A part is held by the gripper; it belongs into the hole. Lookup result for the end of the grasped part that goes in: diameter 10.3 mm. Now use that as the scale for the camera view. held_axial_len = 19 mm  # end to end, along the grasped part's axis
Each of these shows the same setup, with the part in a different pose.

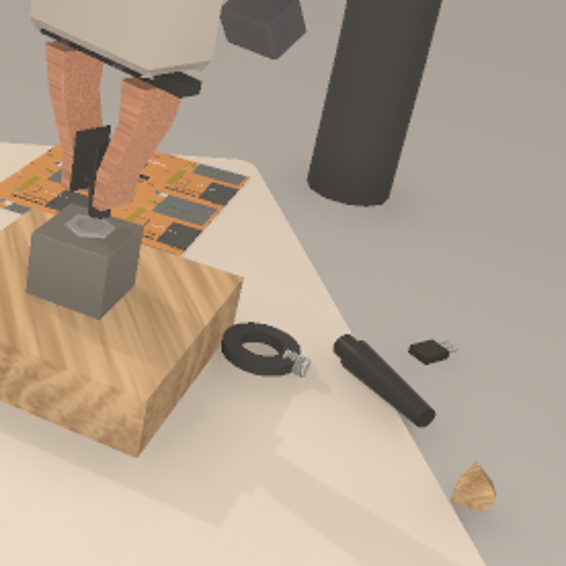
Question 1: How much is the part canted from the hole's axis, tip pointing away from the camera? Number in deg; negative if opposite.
-1.6
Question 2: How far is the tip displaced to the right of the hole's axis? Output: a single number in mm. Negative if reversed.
3.3
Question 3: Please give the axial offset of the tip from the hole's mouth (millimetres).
4.4 mm

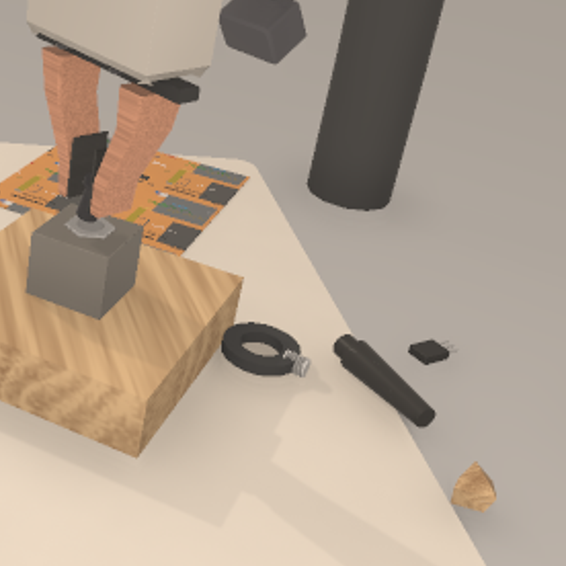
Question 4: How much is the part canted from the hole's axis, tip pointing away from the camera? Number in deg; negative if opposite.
13.9
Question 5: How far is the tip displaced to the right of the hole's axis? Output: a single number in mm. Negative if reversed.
-2.0
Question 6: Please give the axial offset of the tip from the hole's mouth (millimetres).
4.4 mm

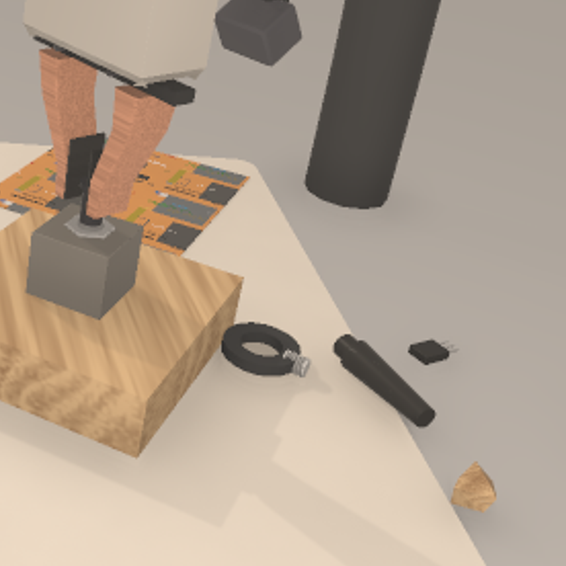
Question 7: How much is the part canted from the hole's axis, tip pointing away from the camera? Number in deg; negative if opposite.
0.0
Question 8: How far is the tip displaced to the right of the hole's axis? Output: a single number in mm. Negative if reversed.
-0.1
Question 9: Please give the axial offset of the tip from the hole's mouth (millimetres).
2.2 mm

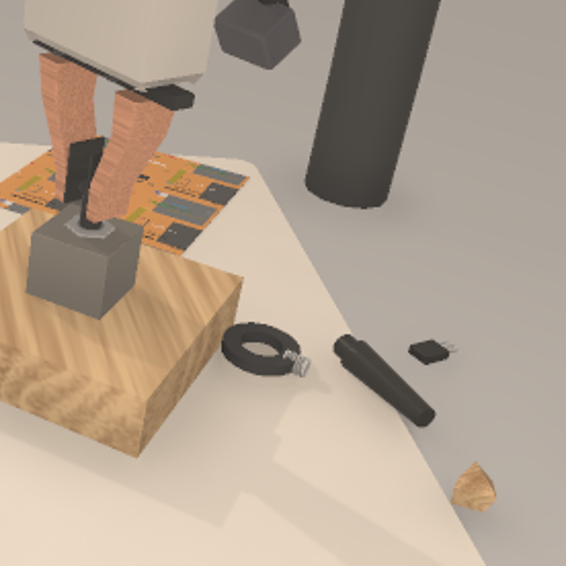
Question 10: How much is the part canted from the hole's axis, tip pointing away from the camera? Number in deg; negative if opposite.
0.0
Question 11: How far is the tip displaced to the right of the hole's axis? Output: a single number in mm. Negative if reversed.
0.0
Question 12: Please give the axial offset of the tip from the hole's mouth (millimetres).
0.1 mm
